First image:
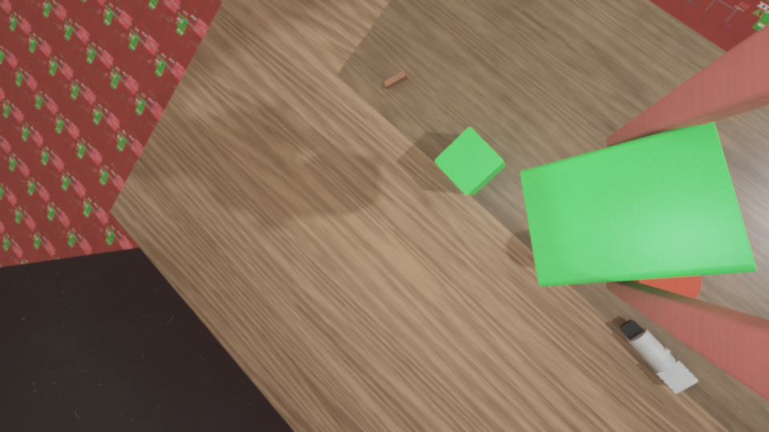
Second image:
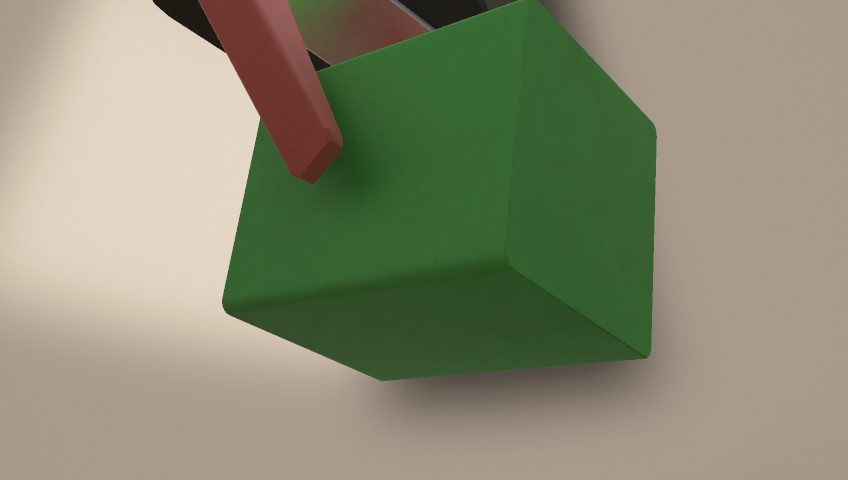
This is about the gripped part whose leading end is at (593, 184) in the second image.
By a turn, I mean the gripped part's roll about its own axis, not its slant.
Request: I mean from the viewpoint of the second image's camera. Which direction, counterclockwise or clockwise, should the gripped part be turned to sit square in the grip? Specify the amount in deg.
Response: 6° clockwise

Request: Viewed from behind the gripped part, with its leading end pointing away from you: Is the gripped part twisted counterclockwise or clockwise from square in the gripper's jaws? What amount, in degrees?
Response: 6° clockwise

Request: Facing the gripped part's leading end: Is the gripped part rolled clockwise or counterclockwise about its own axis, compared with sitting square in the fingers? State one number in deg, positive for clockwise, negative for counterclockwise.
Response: -6

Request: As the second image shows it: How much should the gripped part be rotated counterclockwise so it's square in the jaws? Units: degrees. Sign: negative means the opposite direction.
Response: -6
